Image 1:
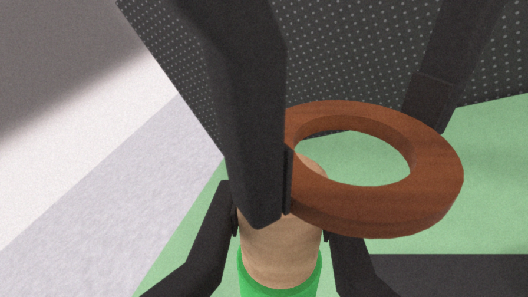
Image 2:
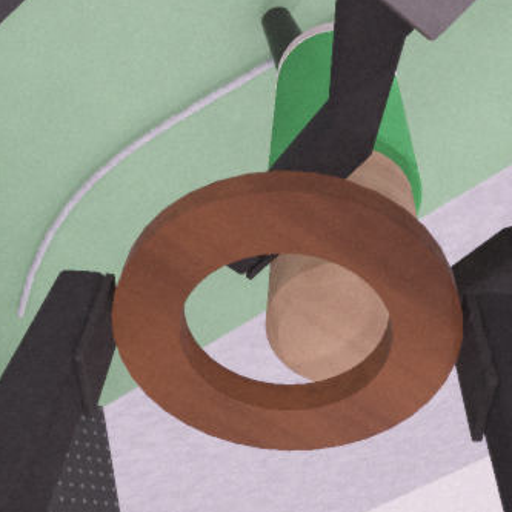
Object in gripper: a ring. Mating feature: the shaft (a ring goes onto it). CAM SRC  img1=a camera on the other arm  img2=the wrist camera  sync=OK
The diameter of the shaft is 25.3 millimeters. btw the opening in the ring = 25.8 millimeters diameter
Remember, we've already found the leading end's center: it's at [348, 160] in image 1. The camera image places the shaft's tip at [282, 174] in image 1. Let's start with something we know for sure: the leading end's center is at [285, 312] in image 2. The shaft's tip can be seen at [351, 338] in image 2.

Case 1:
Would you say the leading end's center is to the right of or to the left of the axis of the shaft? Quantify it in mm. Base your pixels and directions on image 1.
right, 15 mm

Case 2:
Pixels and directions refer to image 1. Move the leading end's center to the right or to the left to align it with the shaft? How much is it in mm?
left, 15 mm

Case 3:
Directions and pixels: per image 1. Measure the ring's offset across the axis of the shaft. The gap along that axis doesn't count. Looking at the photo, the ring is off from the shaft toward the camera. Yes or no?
Yes

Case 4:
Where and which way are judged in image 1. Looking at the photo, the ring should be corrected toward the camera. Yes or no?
No

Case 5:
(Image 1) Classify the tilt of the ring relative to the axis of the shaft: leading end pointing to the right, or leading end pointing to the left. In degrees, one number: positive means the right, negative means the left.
0.2

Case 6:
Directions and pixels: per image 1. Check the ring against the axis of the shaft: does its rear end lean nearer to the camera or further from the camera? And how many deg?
nearer, 0.3°
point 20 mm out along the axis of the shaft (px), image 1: [284, 107]
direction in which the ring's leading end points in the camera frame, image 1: [0.02, 0.80, 0.60]
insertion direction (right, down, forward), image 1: [0.01, 0.80, 0.60]
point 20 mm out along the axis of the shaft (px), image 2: [358, 453]
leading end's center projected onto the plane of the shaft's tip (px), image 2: [287, 268]
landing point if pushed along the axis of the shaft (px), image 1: [342, 188]

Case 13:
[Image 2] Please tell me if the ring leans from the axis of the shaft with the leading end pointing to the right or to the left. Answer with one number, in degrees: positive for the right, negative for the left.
-0.4
